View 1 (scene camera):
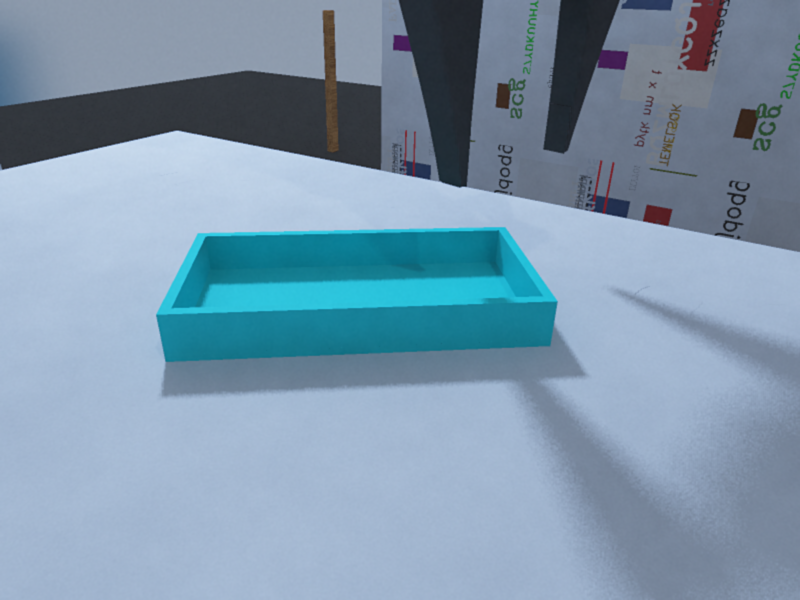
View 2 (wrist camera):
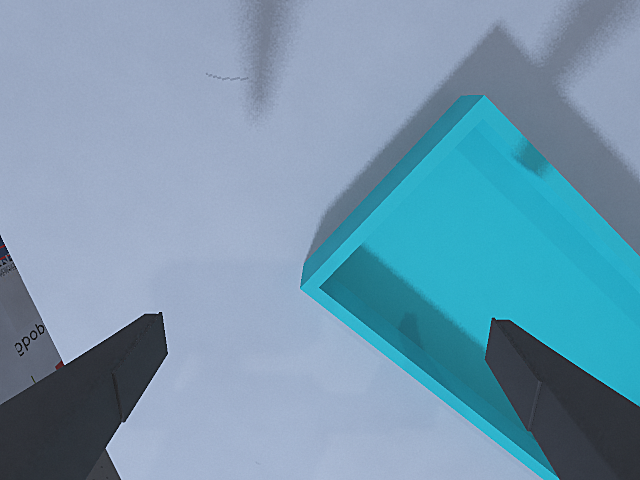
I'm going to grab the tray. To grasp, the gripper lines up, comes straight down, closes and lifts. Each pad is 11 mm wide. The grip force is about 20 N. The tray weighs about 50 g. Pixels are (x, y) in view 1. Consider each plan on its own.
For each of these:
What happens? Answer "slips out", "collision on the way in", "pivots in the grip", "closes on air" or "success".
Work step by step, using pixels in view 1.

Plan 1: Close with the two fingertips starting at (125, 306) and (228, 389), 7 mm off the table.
Way in: clear.
The fingers overlap it by 12 mm from their tips.
They meet a corner or a slope.
That's too steep for friction to hold.
Answer: slips out

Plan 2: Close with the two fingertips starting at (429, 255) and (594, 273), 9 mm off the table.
Way in: a finger hits the tray at (431, 231).
Answer: collision on the way in

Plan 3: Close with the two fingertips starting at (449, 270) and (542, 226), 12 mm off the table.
Way in: clear.
The fingers overlap it by 7 mm from their tips.
Width at the pads: 12 mm
Once gripped, the pads press on it about 15° from head-on.
Weight: about 50 g
Center of mass: (359, 292), 73 mm horizontally from the middle of where it's gripped
The pads can hold that.
Answer: success

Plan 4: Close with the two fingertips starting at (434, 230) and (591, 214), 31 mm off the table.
Way in: clear.
Between the pads: nothing. They close 12 mm short of it.
Answer: closes on air

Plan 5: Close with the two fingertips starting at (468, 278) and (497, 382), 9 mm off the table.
Way in: clear.
The fingers overlap it by 9 mm from their tips.
Width at the pads: 4 mm
Once gripped, the pads press on it head-on.
Weight: about 50 g
Center of mass: (359, 292), 54 mm horizontally from the middle of where it's gripped
The pads can hold that.
Answer: success
